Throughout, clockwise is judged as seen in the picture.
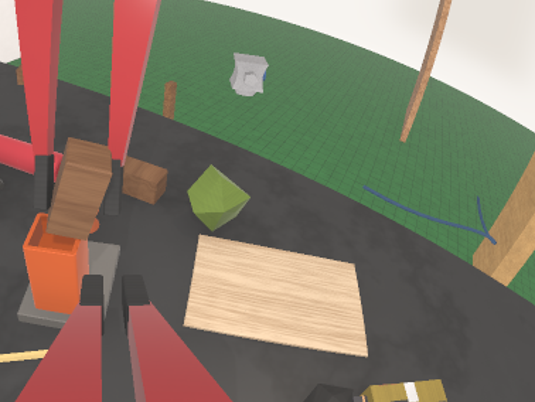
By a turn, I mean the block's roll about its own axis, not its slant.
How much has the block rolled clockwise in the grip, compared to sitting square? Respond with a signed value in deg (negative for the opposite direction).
-12

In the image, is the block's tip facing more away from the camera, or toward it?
Away

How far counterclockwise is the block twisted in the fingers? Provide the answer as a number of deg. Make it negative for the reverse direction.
12
